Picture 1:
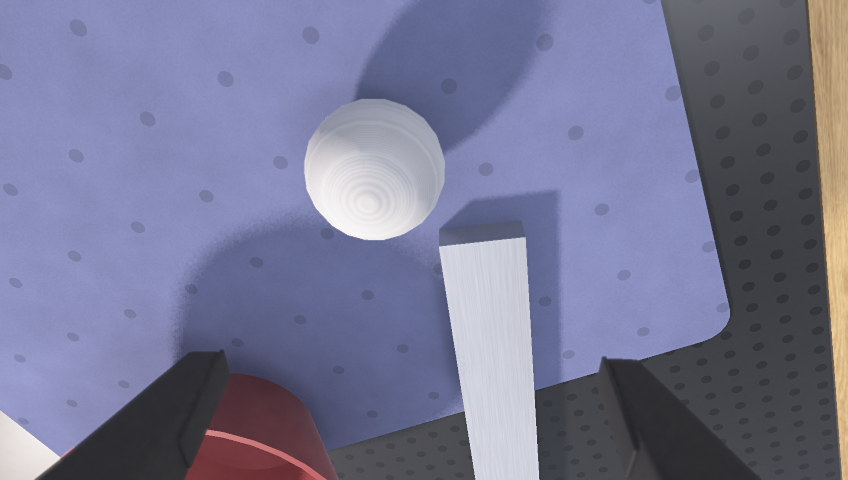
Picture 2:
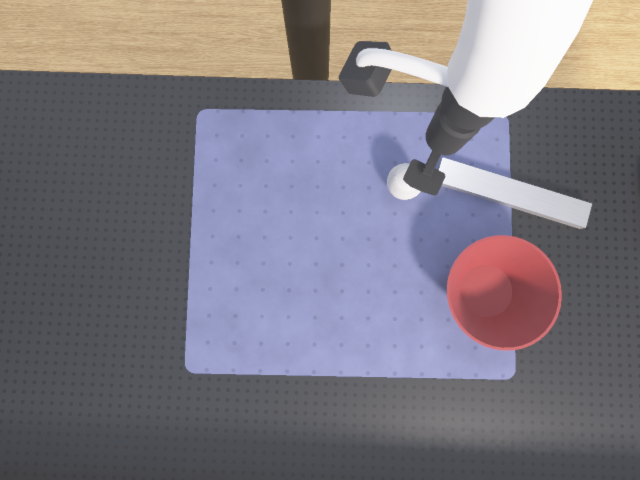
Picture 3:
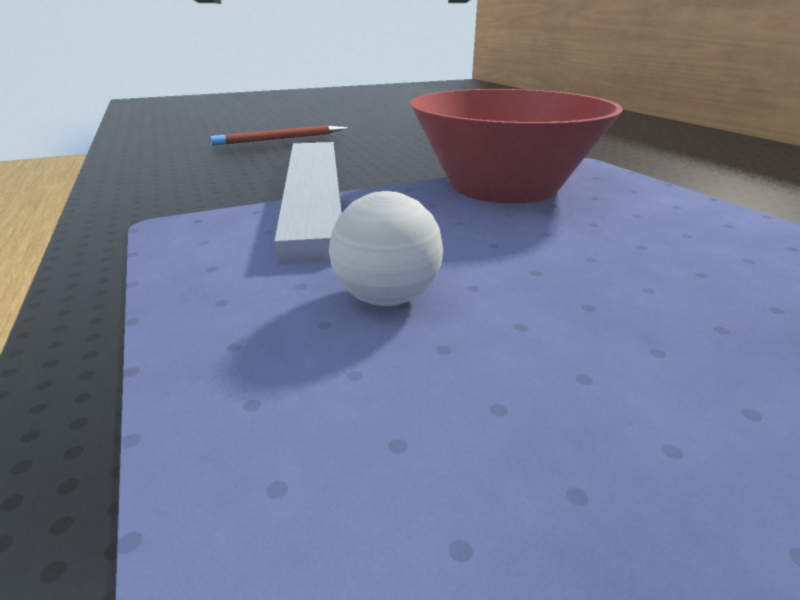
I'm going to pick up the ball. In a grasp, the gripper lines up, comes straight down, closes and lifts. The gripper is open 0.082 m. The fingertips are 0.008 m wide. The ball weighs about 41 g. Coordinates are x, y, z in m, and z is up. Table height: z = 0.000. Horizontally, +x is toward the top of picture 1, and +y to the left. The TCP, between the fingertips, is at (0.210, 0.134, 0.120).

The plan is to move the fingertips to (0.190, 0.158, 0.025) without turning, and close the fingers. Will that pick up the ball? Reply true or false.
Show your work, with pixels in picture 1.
Open fingertips: (255, 220) and (467, 223)
Their height above the table: 0.025 m
Way in: clear.
The fingers overlap it by 0.018 m from their tips.
They only catch its edge, so the first finger pushes it aside.
Answer: false

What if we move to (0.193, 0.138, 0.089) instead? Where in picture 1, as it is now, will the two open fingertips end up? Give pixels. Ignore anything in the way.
(261, 326) and (548, 331)

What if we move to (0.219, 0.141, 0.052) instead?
(269, 186) and (528, 189)

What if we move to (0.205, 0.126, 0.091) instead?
(293, 300) and (598, 305)
